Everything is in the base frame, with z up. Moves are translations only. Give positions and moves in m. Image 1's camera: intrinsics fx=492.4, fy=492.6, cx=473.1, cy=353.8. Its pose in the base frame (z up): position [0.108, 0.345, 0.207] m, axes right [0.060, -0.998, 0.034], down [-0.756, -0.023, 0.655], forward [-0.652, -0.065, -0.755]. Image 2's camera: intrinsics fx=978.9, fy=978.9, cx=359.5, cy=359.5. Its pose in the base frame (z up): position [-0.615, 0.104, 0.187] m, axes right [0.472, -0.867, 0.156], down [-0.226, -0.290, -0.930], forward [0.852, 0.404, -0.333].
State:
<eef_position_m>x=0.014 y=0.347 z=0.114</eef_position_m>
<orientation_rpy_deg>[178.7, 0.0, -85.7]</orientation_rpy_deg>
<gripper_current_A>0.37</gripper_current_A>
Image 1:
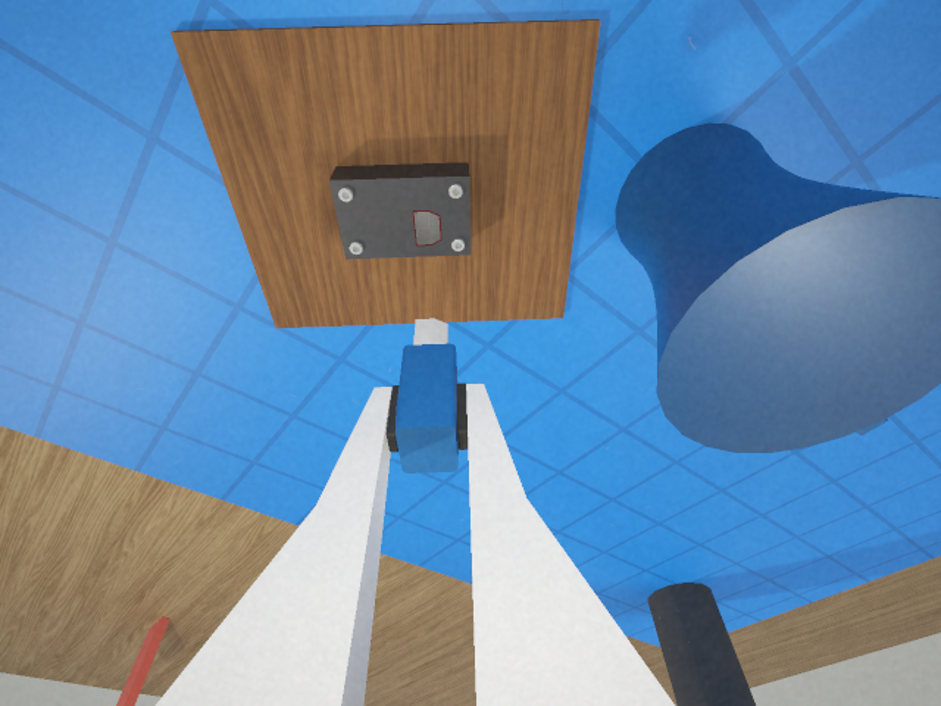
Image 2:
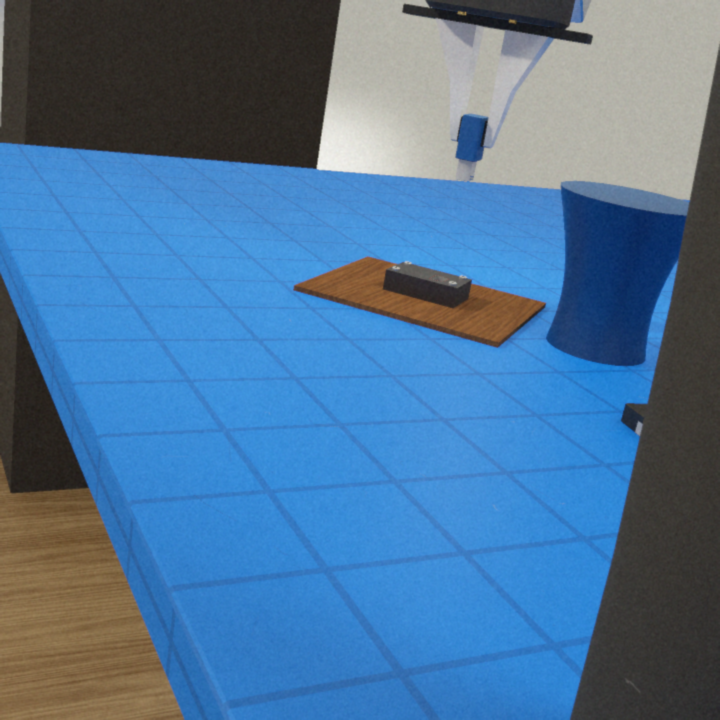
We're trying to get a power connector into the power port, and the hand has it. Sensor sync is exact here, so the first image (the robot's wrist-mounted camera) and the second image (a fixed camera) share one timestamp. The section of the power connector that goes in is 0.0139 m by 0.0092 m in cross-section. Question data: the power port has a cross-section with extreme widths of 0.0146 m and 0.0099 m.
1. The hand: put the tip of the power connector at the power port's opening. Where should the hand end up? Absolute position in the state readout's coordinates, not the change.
x=0.013 y=0.351 z=0.042

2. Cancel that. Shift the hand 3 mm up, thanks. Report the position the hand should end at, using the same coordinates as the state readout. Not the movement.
x=0.014 y=0.347 z=0.117
